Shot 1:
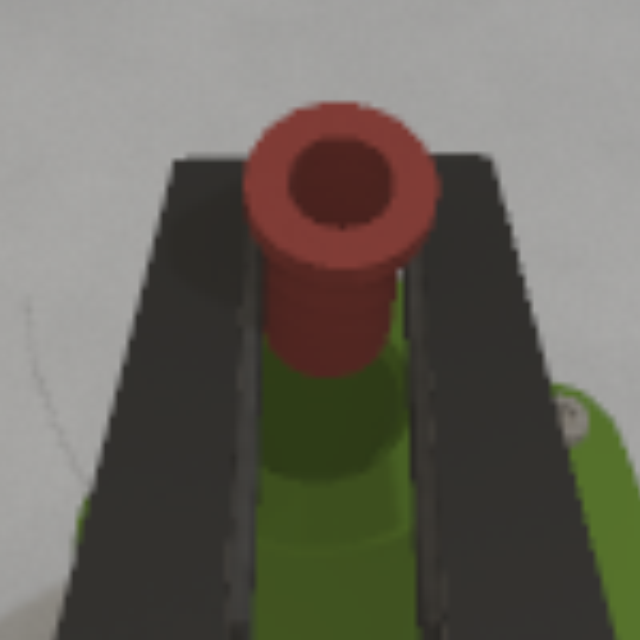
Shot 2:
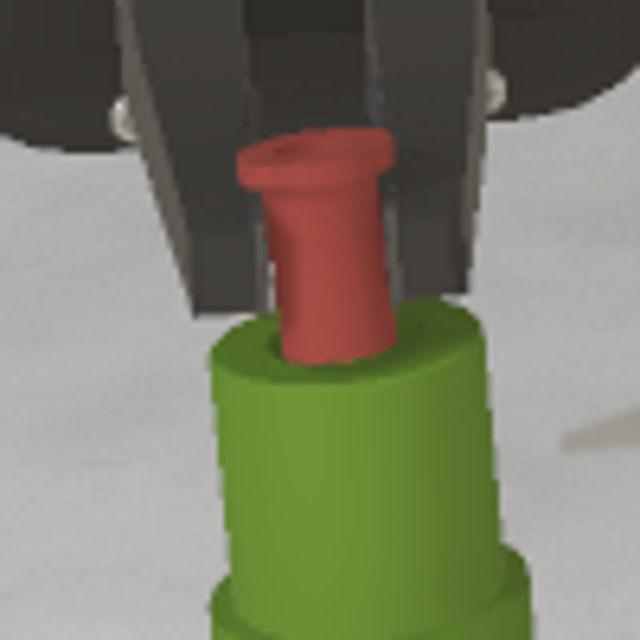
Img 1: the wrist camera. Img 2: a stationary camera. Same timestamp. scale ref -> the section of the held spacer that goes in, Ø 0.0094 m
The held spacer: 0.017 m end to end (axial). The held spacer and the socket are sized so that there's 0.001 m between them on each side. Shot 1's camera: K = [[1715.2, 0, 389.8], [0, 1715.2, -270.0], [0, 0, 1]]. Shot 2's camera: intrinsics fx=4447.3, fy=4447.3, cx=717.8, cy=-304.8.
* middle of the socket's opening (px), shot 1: (318, 392)
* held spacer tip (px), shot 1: (326, 316)
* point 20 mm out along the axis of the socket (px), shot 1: (323, 210)
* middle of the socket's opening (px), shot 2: (346, 337)
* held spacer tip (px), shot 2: (340, 347)
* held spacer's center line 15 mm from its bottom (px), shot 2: (316, 168)
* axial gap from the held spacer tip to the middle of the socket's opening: 1.1 mm
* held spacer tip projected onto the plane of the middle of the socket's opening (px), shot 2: (341, 360)
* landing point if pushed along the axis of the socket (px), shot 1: (326, 325)

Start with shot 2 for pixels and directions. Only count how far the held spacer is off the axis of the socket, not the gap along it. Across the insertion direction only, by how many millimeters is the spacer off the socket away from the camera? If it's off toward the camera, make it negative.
-5.4 mm

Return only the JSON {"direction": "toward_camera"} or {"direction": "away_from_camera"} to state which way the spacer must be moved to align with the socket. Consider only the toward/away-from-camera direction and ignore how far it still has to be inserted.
{"direction": "away_from_camera"}

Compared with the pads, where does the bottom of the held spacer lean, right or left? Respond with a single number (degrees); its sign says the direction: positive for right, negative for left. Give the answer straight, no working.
4

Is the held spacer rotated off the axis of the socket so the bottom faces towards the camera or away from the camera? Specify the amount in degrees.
towards, 5°

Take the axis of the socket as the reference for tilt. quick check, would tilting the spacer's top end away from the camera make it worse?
yes

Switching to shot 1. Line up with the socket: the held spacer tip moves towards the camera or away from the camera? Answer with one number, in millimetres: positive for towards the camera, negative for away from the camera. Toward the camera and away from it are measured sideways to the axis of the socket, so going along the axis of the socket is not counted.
5.4

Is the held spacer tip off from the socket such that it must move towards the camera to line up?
yes
